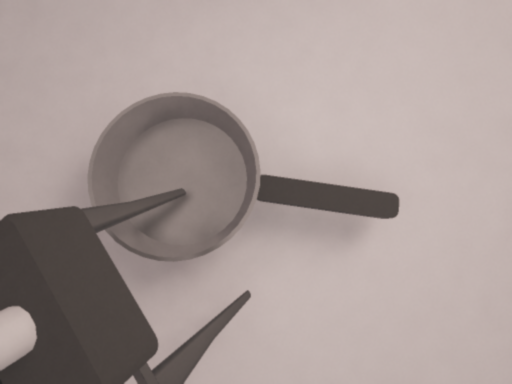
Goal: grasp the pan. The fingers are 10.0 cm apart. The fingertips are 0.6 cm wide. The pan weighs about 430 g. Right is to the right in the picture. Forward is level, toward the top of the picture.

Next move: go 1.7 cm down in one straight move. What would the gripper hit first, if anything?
The pan
